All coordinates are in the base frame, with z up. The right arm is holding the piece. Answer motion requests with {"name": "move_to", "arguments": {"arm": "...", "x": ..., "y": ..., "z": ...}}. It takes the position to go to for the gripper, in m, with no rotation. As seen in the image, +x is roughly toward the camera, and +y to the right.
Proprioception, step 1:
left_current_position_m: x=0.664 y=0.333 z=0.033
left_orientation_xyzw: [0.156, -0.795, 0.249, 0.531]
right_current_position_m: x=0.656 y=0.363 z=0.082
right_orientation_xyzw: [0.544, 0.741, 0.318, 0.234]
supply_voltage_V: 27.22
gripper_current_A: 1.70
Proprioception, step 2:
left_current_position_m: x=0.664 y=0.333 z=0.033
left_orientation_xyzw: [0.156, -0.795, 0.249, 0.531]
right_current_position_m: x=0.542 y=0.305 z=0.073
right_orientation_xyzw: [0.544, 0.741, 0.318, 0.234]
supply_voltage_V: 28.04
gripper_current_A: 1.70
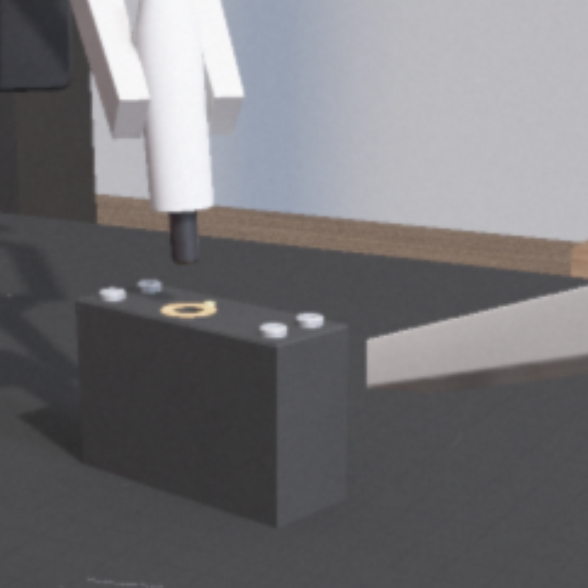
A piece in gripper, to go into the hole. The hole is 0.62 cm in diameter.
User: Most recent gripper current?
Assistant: 1.70 A
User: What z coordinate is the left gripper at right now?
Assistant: 0.033
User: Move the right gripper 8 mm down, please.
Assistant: {"name": "move_to", "arguments": {"arm": "right", "x": 0.542, "y": 0.305, "z": 0.065}}
